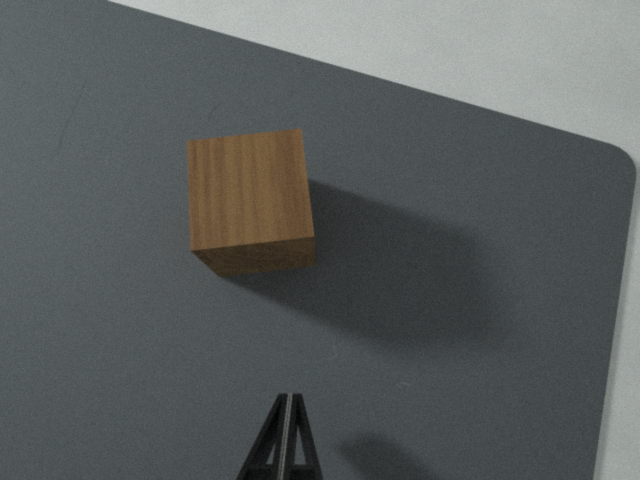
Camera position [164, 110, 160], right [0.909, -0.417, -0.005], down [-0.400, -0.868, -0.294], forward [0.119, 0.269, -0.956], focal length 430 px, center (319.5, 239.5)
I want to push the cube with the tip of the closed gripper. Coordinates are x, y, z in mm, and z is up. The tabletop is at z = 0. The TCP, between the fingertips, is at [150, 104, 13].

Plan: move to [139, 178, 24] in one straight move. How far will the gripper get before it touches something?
About 50 mm
